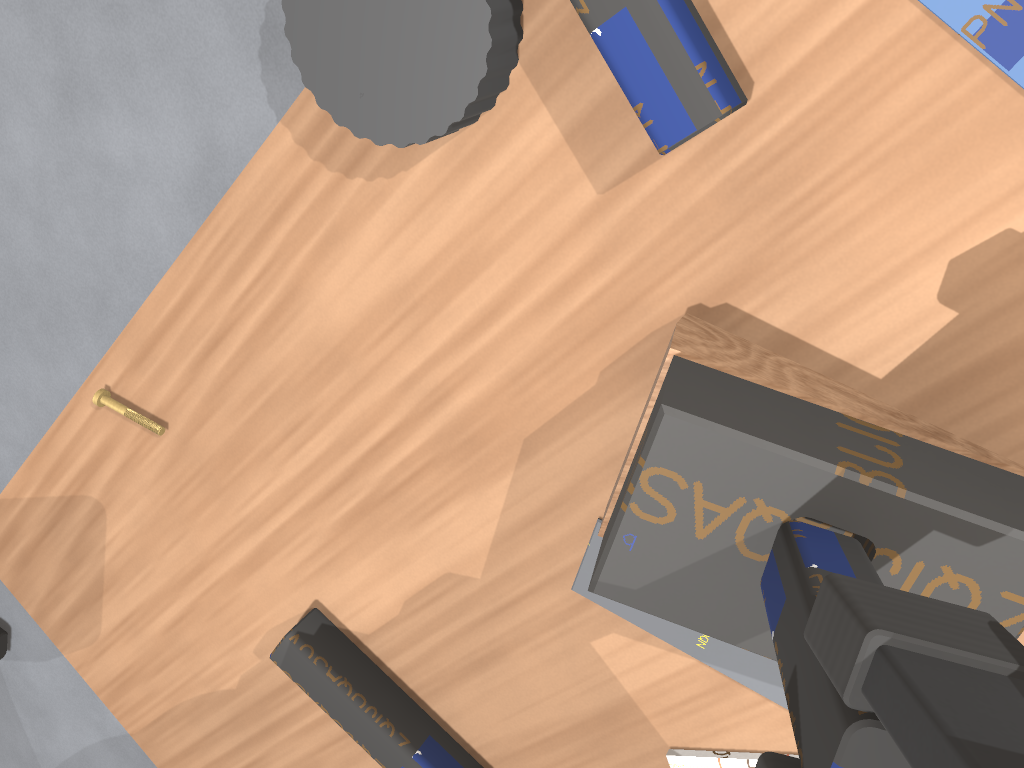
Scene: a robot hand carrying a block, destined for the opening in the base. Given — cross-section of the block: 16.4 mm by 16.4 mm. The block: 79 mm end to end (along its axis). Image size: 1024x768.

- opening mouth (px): (820, 560)
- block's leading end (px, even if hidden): (810, 567)
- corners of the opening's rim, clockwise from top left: (794, 512), (882, 543), (844, 606), (761, 576)
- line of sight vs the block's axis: 21°
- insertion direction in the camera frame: [0.25, -0.47, 0.84]
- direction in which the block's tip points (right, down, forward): [0.16, -0.17, 0.97]
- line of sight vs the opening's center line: 38°
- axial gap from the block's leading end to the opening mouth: 2.8 mm
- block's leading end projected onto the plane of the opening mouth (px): (810, 558)
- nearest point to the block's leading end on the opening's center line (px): (820, 569)

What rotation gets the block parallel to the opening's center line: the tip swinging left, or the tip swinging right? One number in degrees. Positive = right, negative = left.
+7

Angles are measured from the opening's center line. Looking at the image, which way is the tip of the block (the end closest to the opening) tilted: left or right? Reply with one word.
left

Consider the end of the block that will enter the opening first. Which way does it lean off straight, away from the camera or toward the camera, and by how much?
Away from the camera, 19°

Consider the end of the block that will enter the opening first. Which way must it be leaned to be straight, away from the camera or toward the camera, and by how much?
Toward the camera, 19°

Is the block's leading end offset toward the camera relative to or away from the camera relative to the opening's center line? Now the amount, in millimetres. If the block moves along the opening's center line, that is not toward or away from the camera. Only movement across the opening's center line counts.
0.4 mm toward

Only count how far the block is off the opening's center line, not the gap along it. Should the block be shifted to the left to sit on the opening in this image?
No

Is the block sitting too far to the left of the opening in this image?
Yes
